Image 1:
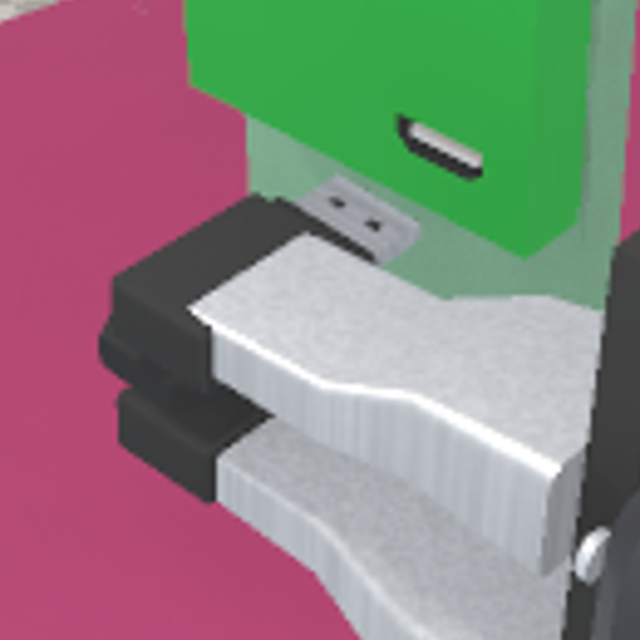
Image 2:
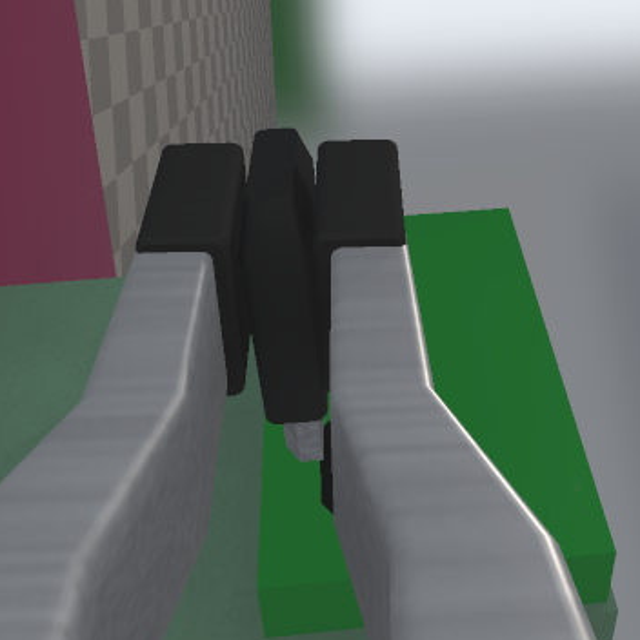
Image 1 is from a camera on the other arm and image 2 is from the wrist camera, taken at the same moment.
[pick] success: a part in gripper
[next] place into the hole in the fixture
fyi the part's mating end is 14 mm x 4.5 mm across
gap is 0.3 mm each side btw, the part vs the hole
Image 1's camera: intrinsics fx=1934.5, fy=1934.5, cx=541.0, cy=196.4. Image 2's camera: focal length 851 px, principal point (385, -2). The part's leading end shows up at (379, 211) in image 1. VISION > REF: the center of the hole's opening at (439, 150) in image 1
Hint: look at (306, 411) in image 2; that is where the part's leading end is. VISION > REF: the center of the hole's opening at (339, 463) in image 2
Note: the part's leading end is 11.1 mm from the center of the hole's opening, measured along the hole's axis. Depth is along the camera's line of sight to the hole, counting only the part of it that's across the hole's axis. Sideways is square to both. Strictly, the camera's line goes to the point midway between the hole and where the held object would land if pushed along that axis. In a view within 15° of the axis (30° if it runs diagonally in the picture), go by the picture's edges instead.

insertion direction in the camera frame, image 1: [0.62, -0.44, 0.65]
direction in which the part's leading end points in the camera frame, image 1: [0.65, -0.45, 0.61]
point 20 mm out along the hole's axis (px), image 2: (332, 361)
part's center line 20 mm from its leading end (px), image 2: (290, 295)
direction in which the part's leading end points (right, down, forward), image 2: [0.05, 0.89, 0.45]
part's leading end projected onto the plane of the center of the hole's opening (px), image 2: (311, 465)
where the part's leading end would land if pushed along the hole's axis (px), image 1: (438, 173)

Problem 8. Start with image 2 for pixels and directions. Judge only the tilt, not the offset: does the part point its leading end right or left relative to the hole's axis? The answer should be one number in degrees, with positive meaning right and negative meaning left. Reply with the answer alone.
2

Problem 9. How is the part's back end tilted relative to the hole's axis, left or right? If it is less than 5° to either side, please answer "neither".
neither

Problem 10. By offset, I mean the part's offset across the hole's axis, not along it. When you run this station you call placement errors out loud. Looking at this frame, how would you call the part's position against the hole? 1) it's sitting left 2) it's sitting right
1

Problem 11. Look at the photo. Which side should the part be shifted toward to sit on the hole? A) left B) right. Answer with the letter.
B

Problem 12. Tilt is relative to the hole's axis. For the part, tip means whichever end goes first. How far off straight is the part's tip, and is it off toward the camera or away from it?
2°, toward the camera

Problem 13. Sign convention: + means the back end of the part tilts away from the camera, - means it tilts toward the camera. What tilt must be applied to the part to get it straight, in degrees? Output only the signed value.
-2

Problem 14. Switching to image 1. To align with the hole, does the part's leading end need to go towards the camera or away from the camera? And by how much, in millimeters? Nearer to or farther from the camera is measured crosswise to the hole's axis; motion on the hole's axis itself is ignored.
2.7 mm towards
